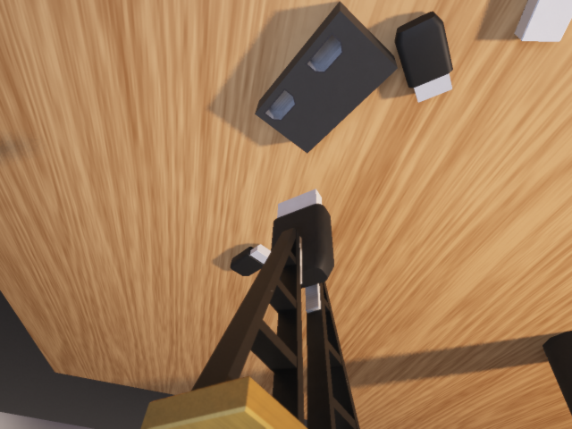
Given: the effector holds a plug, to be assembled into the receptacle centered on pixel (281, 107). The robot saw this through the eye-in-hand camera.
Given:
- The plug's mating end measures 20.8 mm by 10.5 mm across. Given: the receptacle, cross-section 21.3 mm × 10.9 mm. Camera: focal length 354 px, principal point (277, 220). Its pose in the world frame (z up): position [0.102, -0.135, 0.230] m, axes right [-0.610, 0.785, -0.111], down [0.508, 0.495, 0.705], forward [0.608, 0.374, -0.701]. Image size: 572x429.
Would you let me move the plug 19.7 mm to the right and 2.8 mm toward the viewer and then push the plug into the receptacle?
Not yet. That move goes the wrong way. Tilt the plug's back end 3 degrees to the left, pivoting on its tip. Roll it 22 degrees anticlockwise, as seen from its back end. Shift the plug 19.7 mm to the left and 2.8 mm toward the viewer. Then slide it straight in.
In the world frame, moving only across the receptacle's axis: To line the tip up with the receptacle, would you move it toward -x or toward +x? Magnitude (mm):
+x, 8.0 mm
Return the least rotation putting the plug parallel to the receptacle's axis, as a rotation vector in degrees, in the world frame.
[2, 3, 0]
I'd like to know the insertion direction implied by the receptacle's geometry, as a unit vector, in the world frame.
[0.00, 0.00, -1.00]
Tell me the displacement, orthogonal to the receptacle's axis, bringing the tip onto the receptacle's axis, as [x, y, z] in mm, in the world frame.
[8.0, -18.2, 0.0]
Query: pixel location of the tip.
(301, 203)
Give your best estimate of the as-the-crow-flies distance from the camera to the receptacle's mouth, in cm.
24.7 cm
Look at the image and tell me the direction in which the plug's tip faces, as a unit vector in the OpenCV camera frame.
[0.05, -0.70, 0.71]
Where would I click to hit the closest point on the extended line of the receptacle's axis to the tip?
(262, 192)
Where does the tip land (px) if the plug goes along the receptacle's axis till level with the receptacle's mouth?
(309, 115)
